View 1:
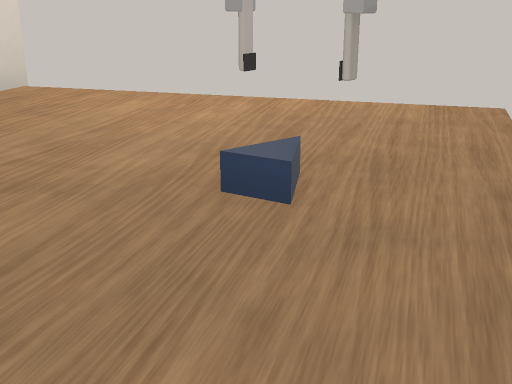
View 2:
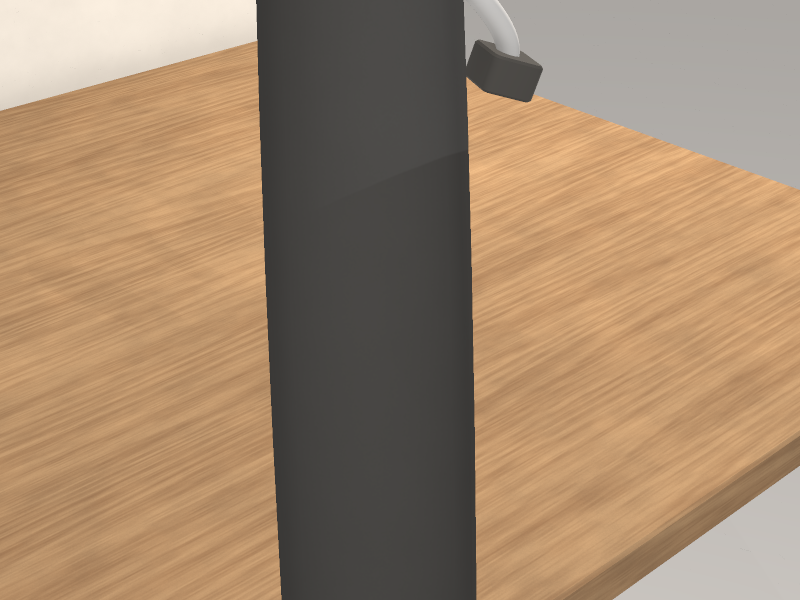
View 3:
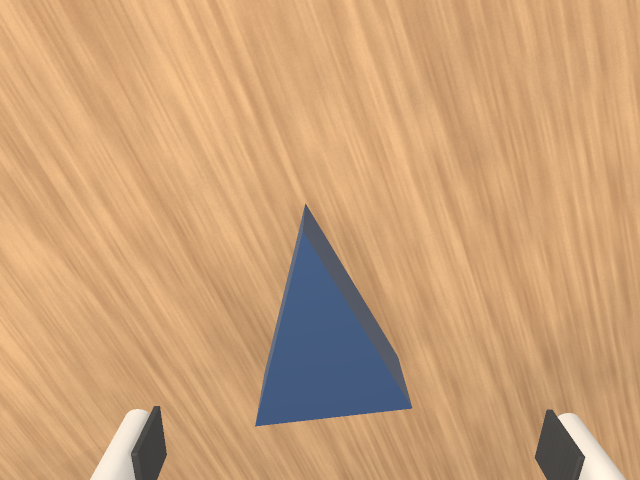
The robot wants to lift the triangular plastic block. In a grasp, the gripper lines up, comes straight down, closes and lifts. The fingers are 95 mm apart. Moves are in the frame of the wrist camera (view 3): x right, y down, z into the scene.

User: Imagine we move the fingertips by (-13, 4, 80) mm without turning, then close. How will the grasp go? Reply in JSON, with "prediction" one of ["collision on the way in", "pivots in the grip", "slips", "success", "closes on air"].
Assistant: {"prediction": "success"}

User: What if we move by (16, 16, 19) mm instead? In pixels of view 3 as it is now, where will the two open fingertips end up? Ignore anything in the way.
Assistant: (241, 457) and (562, 460)
